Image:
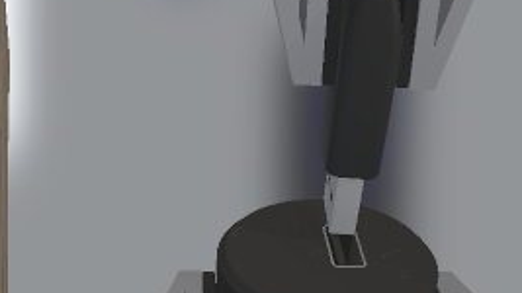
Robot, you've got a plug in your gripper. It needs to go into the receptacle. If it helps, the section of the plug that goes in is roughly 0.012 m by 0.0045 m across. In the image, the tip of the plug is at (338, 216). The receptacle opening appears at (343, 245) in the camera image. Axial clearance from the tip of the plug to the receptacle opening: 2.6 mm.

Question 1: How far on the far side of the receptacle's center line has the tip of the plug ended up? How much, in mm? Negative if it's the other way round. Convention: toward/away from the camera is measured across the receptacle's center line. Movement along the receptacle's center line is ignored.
+5
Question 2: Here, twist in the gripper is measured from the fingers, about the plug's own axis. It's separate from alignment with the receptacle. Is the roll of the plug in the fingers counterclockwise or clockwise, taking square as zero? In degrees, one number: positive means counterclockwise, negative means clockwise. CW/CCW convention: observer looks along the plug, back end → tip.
-3
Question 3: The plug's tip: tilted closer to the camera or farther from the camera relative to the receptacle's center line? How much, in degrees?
Farther, 1°
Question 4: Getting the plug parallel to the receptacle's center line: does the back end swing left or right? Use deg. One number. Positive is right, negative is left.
-3
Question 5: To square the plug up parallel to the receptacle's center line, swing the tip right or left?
Right
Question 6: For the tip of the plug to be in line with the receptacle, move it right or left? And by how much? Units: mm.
Right, 2 mm
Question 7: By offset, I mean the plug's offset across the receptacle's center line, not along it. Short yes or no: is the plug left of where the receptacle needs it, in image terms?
Yes
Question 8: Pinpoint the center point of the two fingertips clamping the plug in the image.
(361, 78)
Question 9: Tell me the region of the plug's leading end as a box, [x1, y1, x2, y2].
[323, 198, 354, 235]
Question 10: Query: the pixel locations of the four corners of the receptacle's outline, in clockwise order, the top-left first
(324, 226), (352, 227), (364, 266), (334, 266)
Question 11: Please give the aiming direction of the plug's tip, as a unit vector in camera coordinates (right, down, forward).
[-0.04, 0.77, 0.63]
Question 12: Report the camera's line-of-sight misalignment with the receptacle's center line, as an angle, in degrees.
58°
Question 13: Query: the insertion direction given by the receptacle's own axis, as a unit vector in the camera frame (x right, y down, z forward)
[0.00, 0.79, 0.61]
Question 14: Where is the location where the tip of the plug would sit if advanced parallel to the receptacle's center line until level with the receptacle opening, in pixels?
(336, 228)
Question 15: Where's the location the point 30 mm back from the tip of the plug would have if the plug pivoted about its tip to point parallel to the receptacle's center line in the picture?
(354, 57)
